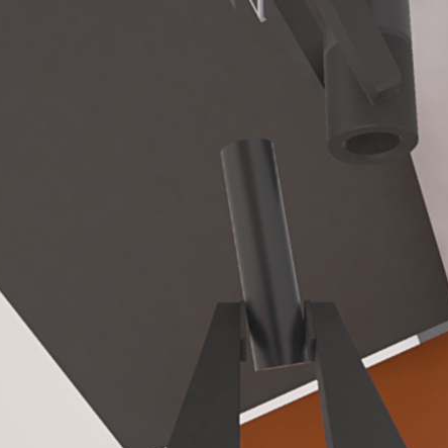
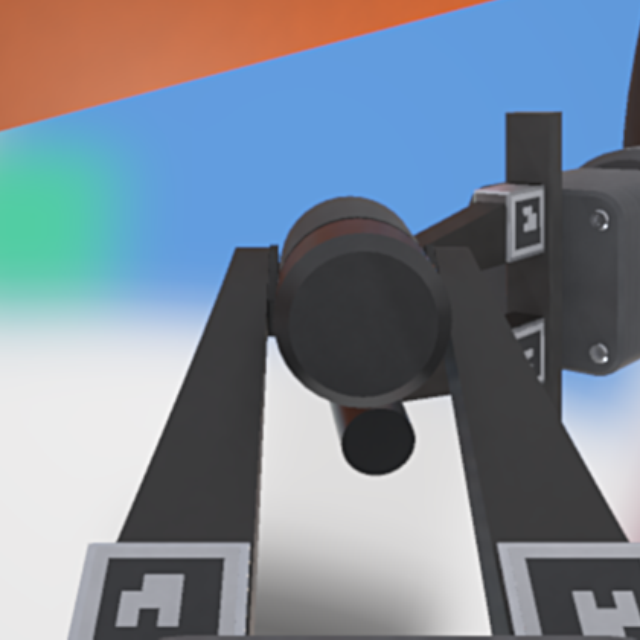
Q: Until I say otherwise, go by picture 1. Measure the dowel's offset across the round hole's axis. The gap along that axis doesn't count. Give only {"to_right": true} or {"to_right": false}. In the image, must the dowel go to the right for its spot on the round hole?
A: {"to_right": true}
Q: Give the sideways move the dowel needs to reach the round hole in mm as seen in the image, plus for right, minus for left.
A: +31 mm
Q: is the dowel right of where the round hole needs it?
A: no
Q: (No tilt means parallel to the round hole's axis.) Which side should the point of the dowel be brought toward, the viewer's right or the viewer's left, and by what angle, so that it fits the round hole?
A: The viewer's right, 8°
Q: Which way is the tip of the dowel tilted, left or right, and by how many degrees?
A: Left, 8 degrees
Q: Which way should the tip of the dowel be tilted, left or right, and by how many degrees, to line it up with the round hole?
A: Right, 8 degrees
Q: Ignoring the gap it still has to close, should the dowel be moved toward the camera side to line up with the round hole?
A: No
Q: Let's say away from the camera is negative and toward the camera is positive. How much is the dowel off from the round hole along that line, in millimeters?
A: +7 mm
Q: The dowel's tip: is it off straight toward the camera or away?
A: Toward, by 6°.
